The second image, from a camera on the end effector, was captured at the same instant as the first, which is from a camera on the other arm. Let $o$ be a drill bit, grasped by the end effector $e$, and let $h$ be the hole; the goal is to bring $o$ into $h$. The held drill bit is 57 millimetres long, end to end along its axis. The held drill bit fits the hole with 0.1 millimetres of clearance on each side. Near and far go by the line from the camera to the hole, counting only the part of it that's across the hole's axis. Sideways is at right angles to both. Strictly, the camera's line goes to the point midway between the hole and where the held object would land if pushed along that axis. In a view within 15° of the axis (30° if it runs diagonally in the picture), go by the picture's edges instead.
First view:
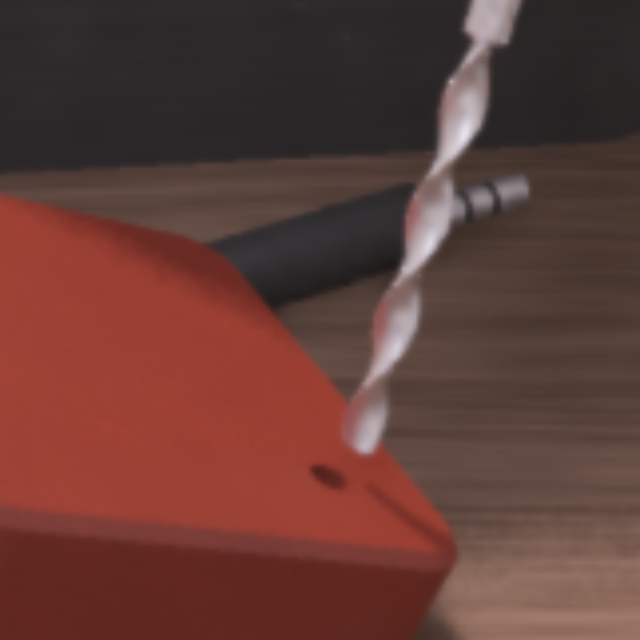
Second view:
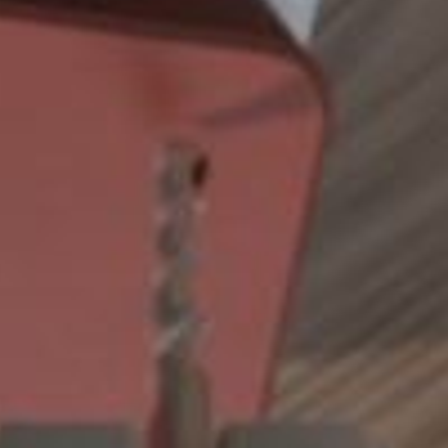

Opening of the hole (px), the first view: [330, 477]
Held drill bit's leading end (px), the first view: [356, 445]
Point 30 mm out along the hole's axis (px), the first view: [510, 122]
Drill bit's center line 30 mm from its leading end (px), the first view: [478, 58]
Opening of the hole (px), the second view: [186, 169]
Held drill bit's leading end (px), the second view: [179, 150]
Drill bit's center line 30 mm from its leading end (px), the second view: [179, 371]
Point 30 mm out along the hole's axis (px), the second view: [297, 381]
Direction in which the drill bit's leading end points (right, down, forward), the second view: [0.00, -0.22, 0.97]
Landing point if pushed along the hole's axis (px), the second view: [172, 137]
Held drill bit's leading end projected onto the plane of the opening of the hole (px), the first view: [344, 469]

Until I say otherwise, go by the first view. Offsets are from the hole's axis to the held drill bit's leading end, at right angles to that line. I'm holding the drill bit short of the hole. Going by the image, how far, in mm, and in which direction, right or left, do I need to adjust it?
0.7 mm, left

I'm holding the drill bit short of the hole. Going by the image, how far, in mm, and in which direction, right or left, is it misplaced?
0.7 mm, right

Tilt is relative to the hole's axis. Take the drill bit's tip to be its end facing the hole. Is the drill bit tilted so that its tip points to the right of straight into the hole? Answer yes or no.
yes

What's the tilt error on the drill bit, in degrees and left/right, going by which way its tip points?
9° right

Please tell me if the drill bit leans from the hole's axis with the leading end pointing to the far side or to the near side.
Near side

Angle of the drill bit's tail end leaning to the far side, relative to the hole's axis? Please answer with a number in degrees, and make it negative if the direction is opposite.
7

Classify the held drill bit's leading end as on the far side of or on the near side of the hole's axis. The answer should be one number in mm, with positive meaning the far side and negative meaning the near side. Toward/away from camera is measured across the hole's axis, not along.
2.5

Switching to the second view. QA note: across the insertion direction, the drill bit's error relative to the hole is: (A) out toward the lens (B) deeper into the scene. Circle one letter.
A

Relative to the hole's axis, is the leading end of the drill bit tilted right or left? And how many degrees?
Right, 10°

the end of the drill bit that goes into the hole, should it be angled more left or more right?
left
